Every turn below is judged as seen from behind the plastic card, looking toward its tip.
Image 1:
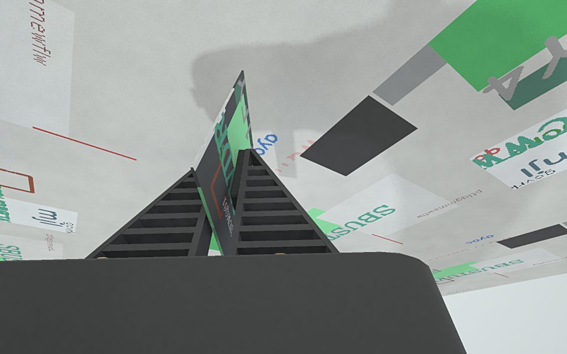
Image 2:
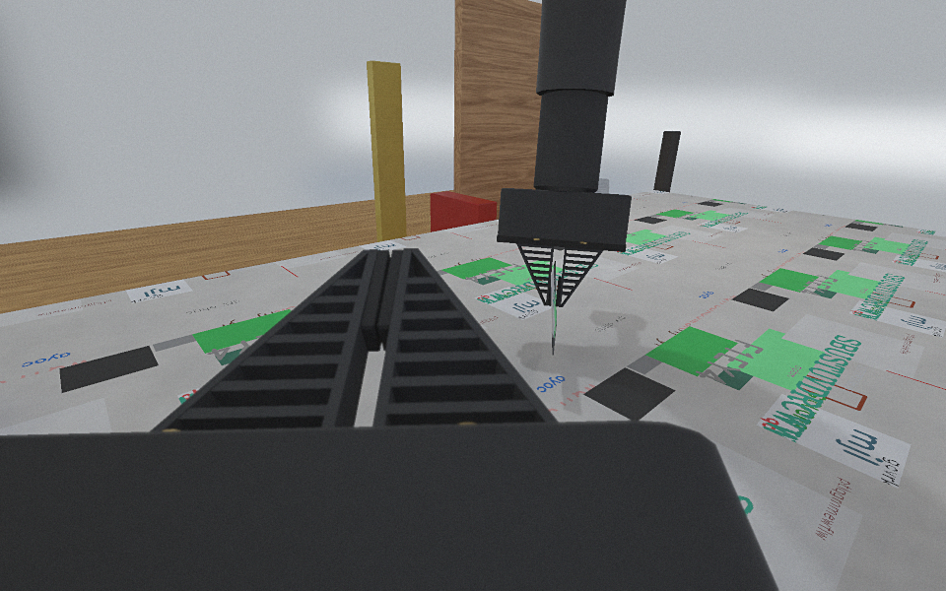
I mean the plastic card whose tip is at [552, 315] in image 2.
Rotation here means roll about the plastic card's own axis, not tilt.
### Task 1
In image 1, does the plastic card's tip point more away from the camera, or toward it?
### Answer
away

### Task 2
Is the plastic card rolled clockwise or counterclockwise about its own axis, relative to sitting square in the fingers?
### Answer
clockwise
